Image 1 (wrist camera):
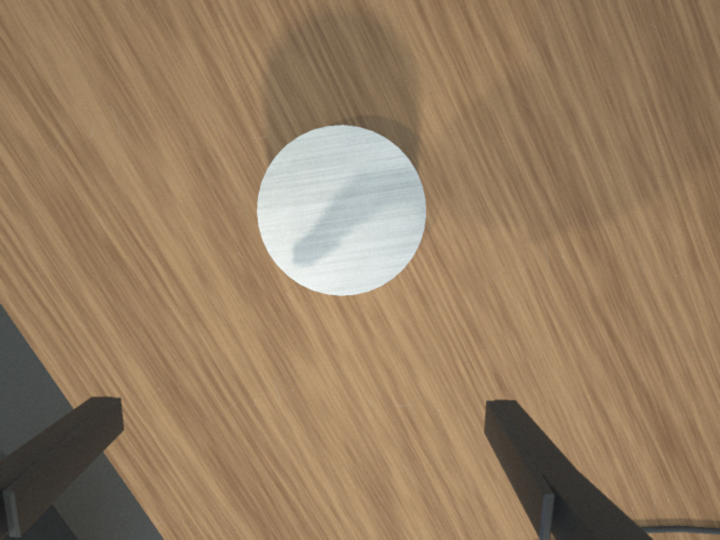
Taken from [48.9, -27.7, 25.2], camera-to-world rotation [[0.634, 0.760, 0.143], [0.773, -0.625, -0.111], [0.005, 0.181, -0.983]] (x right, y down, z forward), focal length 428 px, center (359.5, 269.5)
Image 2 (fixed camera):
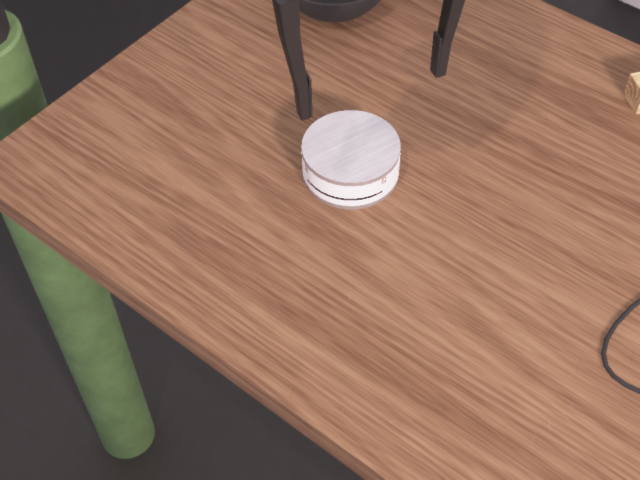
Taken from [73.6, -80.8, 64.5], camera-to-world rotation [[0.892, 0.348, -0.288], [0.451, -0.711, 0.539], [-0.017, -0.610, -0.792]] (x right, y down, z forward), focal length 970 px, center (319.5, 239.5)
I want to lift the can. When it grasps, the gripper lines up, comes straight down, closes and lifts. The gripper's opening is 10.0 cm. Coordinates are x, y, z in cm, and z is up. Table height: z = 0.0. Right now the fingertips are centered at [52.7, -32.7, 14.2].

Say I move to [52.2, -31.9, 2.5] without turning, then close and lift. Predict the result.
It slips out as the fingers close.

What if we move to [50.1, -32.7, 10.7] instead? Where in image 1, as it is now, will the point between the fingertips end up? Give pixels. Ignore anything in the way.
[269, 310]

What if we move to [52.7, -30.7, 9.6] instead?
[359, 320]
